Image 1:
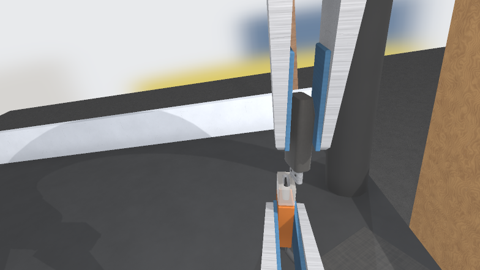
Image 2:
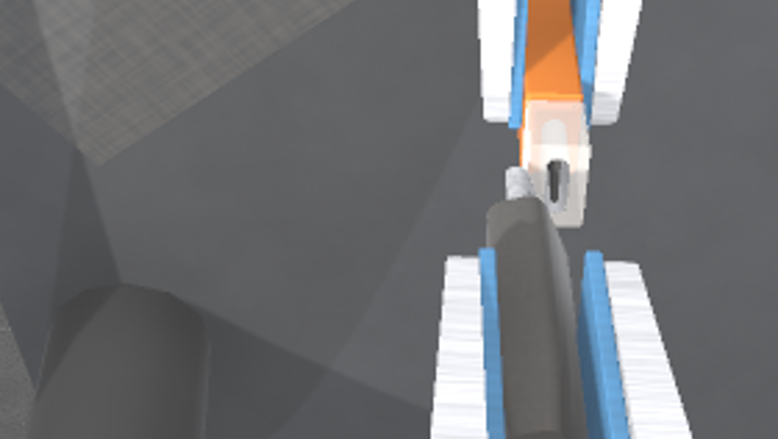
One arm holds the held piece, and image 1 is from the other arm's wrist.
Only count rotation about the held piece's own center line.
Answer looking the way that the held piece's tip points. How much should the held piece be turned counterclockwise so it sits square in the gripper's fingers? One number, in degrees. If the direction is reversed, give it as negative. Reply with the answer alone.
-20
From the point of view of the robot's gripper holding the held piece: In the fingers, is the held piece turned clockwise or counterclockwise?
counterclockwise
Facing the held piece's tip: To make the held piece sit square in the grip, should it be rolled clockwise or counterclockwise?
counterclockwise
